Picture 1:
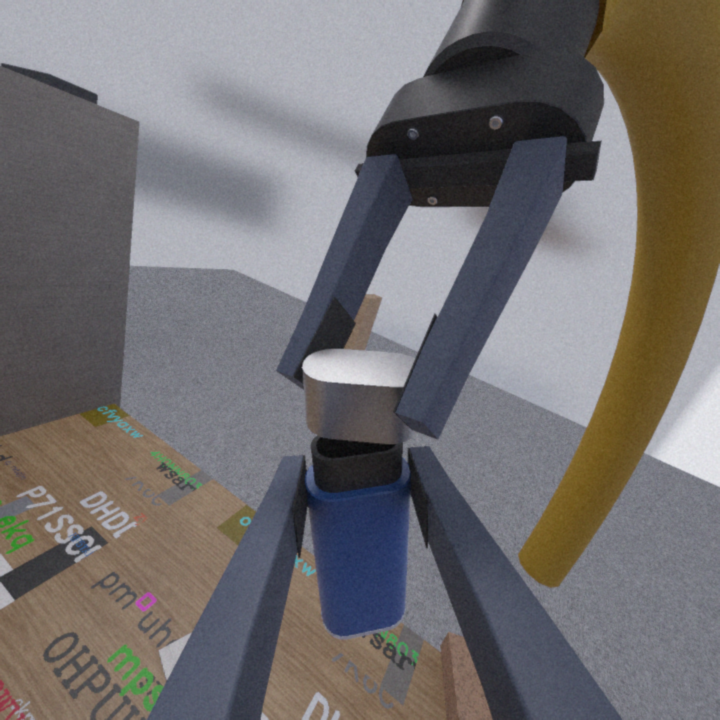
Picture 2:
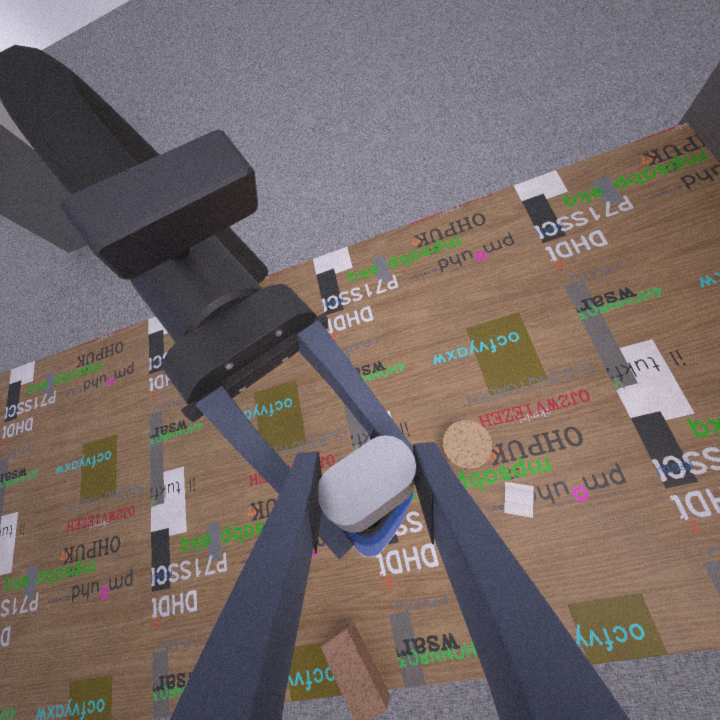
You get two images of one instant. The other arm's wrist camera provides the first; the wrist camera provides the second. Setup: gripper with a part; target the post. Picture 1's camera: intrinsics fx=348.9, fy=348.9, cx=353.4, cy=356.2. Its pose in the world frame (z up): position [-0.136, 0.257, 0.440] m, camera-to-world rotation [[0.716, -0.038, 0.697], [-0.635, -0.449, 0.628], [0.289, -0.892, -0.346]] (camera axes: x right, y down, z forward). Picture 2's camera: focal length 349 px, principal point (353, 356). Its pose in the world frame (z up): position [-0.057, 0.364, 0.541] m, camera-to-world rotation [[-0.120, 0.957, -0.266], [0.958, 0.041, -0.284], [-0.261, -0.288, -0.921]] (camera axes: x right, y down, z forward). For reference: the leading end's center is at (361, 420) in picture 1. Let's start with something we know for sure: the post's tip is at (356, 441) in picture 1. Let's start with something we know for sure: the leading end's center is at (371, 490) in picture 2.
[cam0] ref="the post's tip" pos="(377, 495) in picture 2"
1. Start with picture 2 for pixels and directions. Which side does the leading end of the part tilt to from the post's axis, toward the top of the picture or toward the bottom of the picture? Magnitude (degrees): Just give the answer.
0 degrees
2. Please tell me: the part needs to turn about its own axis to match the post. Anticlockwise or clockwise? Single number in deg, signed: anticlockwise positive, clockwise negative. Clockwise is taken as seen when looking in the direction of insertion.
16
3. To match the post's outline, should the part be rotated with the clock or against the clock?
against
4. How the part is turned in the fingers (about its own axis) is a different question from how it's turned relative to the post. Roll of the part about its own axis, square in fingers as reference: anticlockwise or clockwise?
anticlockwise
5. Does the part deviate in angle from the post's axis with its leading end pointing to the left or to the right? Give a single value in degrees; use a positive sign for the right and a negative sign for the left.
4
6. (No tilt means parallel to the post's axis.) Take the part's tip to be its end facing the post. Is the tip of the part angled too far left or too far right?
Too far right
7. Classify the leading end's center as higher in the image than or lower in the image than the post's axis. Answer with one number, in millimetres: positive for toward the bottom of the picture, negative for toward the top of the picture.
-0.2
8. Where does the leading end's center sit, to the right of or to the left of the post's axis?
left
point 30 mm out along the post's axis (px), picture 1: (354, 375)
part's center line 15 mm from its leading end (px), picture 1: (362, 387)
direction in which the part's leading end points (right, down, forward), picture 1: [-0.02, 0.89, 0.47]
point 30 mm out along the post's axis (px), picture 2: (377, 481)
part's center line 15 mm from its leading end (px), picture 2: (368, 483)
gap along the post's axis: 11.2 mm
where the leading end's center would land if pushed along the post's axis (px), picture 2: (371, 495)
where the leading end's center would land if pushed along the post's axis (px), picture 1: (362, 444)
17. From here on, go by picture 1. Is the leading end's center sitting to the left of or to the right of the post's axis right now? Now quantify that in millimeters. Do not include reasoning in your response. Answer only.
2.1 mm right
